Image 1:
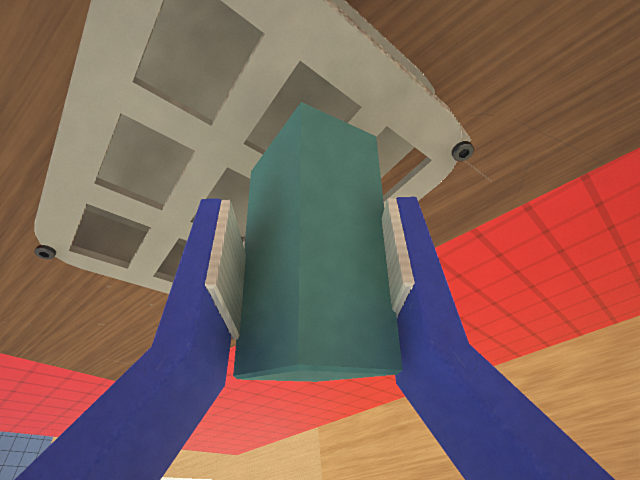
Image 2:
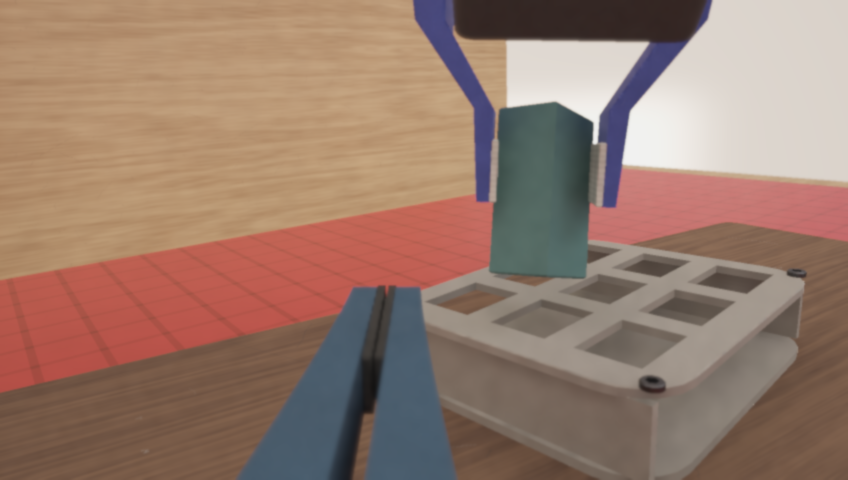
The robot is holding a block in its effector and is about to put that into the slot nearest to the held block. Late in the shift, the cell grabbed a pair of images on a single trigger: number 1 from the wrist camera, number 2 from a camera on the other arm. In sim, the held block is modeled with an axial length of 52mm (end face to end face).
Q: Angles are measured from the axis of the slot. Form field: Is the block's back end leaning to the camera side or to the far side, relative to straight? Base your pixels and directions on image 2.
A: The back end leans 17° to the far side.
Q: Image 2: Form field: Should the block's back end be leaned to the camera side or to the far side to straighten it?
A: The back end should be leaned 17° to the camera side.
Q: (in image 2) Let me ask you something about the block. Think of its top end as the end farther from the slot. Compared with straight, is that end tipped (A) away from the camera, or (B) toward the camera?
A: A
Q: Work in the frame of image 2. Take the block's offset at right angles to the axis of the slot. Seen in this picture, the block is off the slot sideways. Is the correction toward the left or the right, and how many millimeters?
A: Toward the right, 1.4 mm
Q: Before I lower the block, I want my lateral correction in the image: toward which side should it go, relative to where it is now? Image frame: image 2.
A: The right.
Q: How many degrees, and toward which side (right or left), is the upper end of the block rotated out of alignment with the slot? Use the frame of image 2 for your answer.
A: 3° to the right
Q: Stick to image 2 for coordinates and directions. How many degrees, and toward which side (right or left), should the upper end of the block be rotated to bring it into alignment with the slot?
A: 3° to the left
